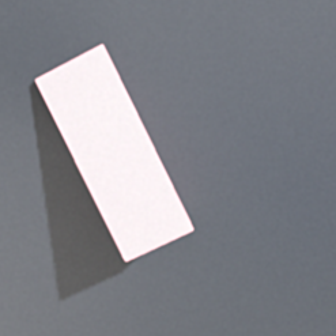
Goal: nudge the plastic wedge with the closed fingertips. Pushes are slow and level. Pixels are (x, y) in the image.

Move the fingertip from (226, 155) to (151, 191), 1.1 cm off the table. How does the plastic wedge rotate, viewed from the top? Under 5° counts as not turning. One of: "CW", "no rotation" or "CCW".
CW
